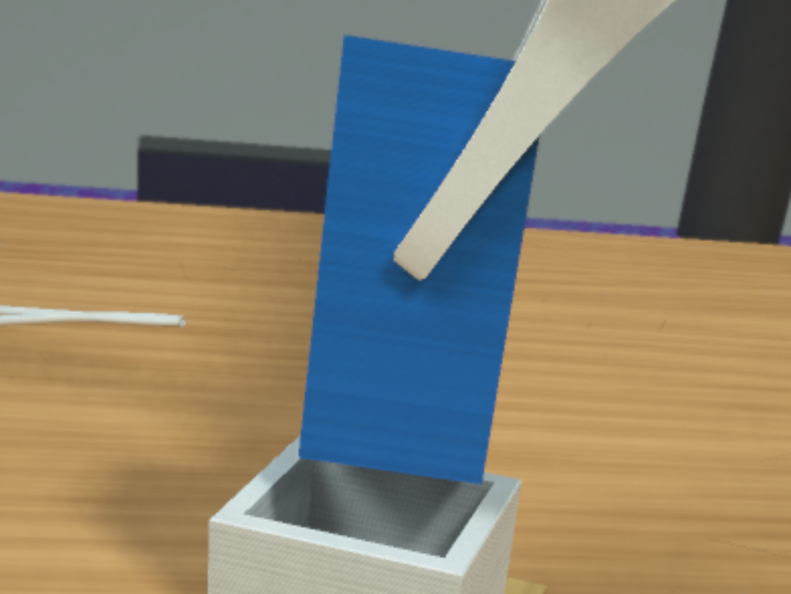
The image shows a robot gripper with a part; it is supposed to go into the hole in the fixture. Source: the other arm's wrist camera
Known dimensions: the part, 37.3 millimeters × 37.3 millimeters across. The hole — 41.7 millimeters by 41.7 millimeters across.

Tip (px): (393, 451)
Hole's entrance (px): (374, 497)
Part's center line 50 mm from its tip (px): (428, 200)
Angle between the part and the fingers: 29°
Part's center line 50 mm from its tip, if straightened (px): (418, 204)
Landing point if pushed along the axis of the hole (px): (391, 476)
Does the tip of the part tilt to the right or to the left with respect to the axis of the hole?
Left
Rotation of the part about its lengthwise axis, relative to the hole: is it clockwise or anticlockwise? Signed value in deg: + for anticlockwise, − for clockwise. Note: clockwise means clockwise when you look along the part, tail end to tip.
14
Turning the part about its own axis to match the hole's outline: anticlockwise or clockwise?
Clockwise
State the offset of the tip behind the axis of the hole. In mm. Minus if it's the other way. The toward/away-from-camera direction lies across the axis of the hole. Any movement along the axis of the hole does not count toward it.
12.4
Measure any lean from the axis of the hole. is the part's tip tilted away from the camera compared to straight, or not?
no
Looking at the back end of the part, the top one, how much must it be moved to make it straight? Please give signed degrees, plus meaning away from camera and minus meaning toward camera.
-9°
